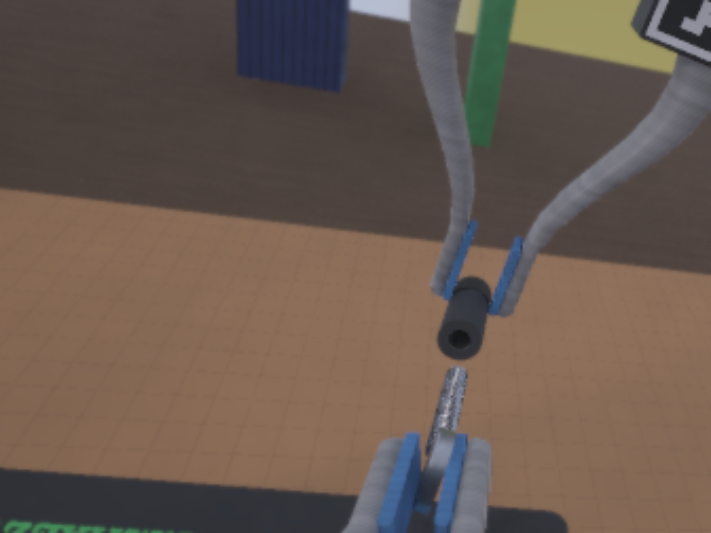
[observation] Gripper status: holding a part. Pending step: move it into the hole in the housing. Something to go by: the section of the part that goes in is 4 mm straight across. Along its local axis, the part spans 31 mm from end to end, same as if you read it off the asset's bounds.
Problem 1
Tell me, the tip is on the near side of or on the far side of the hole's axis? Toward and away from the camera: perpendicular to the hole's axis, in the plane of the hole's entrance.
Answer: Near side

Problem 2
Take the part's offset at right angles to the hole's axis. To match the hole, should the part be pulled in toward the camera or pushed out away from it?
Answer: Pushed out

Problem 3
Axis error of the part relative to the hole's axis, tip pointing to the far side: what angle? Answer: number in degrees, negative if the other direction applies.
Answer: 0

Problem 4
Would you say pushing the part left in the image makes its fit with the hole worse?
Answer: No

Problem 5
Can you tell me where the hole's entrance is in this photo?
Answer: (459, 340)

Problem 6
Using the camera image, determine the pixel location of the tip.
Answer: (457, 374)

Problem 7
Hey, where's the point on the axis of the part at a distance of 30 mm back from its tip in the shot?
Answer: (429, 486)

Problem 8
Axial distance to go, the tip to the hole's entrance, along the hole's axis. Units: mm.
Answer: 23 mm

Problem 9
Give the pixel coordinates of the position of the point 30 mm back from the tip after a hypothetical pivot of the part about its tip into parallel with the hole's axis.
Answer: (429, 486)

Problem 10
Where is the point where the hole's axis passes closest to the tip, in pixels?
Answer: (444, 399)

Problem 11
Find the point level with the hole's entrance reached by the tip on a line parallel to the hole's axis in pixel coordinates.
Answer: (471, 319)
